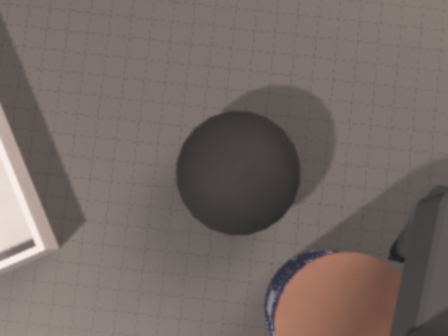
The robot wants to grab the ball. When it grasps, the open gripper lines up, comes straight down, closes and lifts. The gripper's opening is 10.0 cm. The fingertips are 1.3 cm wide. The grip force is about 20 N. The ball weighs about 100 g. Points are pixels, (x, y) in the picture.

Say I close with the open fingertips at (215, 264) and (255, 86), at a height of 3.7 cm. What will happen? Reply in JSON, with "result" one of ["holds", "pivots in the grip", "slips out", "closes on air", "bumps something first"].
{"result": "holds"}
